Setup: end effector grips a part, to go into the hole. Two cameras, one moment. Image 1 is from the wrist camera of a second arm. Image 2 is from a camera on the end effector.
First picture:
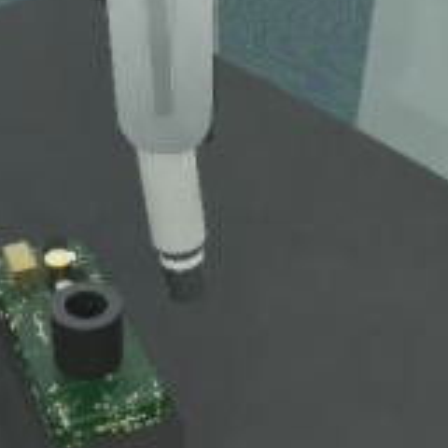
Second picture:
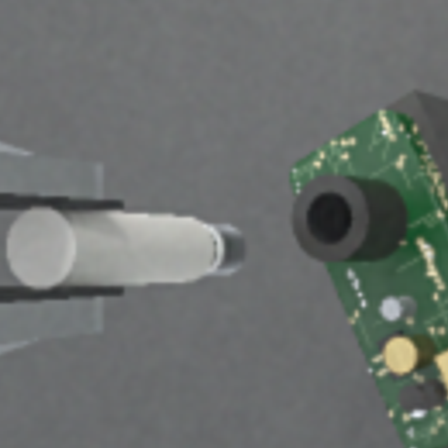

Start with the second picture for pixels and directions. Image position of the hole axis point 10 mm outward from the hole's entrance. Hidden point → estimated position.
(297, 216)
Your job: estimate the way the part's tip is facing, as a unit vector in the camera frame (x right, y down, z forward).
[0.28, 0.01, 0.96]
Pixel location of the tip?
(225, 249)
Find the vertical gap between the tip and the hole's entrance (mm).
1 mm
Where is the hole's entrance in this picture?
(329, 218)
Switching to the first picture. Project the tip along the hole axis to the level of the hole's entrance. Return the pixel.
(186, 294)
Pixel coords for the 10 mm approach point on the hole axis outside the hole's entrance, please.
(84, 267)
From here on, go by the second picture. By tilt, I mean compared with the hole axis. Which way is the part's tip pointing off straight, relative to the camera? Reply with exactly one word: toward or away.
away
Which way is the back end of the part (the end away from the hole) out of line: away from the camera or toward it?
Toward it
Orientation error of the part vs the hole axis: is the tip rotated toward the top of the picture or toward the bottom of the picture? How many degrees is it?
Down, 1°
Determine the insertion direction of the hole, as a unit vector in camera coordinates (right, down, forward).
[0.42, 0.00, 0.91]
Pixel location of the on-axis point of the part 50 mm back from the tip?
(49, 247)
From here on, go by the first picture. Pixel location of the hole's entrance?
(85, 304)
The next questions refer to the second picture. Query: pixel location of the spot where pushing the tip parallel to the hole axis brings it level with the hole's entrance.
(229, 249)
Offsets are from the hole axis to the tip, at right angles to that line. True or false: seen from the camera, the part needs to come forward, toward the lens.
True
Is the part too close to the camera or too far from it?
Too far
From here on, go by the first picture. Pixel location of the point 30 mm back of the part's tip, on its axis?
(168, 170)
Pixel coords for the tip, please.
(187, 290)
